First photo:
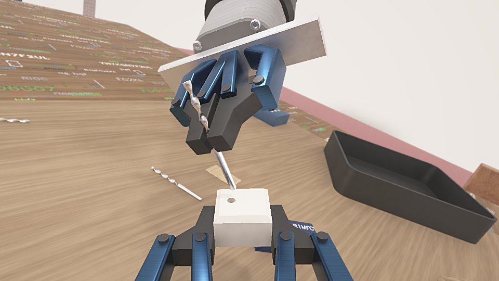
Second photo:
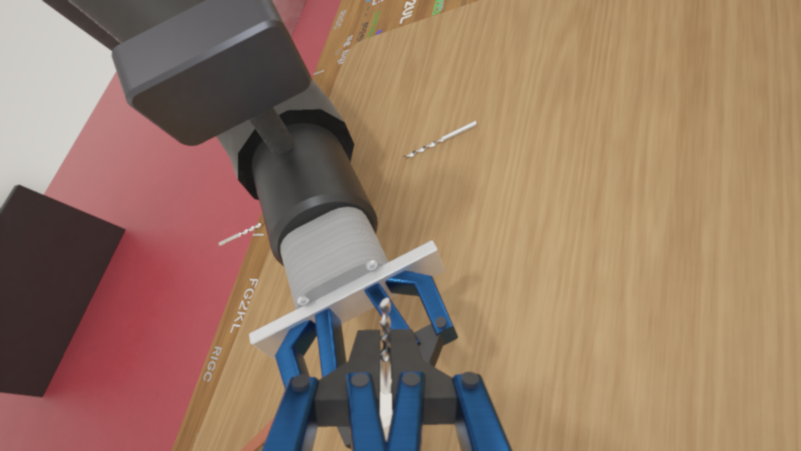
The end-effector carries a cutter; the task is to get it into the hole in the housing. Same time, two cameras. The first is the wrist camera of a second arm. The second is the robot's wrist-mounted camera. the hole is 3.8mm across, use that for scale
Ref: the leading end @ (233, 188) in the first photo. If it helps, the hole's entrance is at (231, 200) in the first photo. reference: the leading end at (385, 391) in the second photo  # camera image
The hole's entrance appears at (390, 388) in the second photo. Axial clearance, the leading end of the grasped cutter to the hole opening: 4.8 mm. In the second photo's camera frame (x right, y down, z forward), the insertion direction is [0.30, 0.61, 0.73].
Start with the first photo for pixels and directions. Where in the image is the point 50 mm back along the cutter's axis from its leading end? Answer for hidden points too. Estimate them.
(188, 85)

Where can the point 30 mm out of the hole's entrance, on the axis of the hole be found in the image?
(229, 141)

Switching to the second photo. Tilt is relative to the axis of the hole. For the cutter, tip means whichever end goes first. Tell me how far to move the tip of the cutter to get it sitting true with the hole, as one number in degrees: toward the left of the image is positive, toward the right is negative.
-18°

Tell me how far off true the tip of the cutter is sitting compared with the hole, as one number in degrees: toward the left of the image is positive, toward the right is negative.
18°

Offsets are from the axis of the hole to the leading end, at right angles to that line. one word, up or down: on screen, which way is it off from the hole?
down

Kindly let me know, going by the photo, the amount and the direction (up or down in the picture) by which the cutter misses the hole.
Down, 2.6 mm

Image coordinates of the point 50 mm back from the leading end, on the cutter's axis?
(384, 305)

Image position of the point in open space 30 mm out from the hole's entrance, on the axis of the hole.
(361, 355)

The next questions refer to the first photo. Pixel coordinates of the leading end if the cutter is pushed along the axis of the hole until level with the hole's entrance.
(233, 196)

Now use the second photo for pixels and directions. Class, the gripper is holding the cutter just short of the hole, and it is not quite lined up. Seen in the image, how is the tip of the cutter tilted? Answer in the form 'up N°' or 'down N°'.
down 6°

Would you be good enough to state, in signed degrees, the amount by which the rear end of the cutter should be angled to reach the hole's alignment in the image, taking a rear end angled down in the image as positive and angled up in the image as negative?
+6°

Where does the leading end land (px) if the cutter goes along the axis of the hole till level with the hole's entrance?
(390, 395)

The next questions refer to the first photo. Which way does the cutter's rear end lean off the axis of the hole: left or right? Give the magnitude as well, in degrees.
left, 19°
